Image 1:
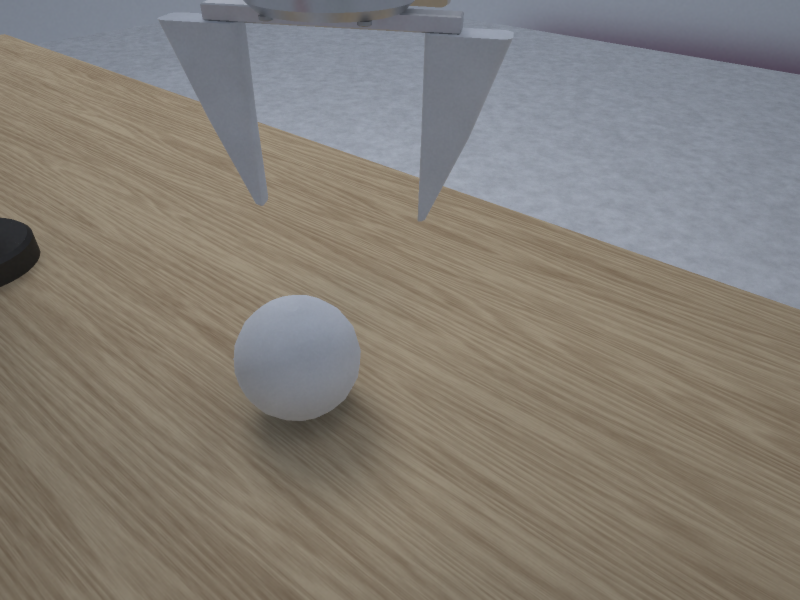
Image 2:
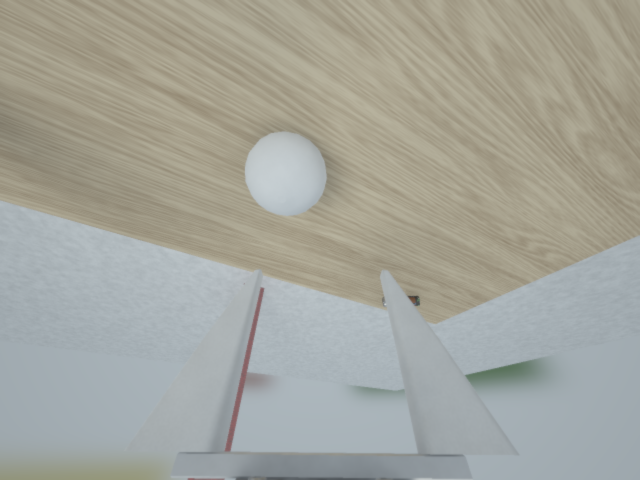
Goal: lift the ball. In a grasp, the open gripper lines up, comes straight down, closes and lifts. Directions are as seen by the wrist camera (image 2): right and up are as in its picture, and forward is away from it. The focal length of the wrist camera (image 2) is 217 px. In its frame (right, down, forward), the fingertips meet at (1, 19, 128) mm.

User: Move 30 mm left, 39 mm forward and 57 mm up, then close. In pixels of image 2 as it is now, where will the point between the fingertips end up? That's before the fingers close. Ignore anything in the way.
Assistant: (282, 191)

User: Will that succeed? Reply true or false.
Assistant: false

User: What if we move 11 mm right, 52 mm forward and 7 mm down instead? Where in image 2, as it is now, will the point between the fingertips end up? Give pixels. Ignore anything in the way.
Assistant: (334, 272)

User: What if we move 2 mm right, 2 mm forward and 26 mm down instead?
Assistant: (325, 315)

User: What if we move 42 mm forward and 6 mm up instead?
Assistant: (321, 257)

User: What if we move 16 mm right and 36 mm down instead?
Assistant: (349, 333)
